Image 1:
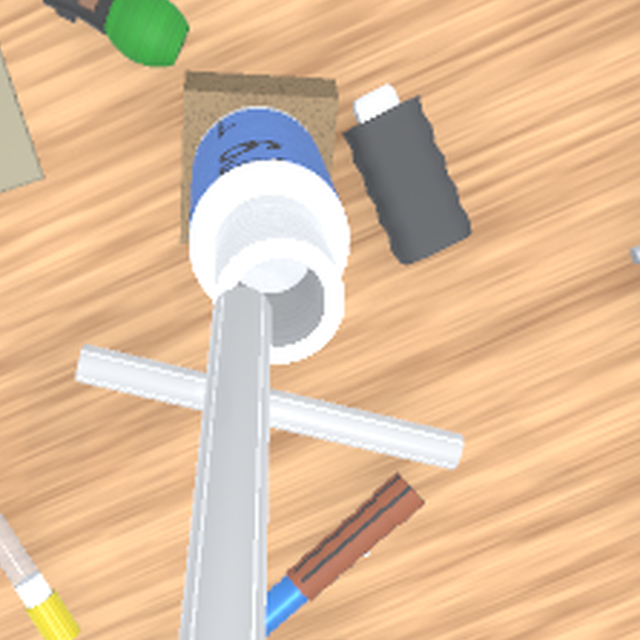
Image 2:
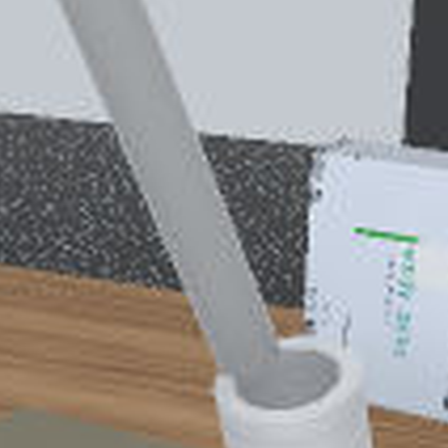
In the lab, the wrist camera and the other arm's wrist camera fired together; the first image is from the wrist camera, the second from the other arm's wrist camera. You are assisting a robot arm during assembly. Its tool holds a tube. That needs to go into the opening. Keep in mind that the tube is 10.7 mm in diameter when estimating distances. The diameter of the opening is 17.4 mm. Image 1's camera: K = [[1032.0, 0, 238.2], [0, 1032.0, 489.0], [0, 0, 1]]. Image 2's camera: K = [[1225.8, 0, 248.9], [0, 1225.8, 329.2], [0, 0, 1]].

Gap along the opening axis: 2 mm
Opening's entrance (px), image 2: [287, 377]
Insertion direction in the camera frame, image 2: [0.16, 0.83, 0.53]
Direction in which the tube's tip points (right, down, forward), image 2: [0.31, 0.76, 0.57]
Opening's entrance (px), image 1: [279, 303]
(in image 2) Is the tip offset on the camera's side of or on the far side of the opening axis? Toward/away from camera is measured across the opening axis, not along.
Far side
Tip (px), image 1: [242, 312]
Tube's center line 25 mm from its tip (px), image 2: [198, 234]
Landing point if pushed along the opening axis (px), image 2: [252, 368]
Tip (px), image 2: [249, 356]
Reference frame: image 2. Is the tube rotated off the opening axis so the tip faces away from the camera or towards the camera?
Away
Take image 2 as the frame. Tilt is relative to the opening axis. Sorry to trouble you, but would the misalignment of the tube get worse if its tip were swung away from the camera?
Yes
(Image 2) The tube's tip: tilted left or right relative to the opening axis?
Right
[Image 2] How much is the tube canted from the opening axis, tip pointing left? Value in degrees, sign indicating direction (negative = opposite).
-9
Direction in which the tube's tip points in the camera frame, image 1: [0.03, -0.64, 0.77]
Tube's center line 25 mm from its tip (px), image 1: [237, 389]
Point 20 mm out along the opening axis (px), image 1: [286, 344]
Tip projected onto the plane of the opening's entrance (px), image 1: [241, 307]
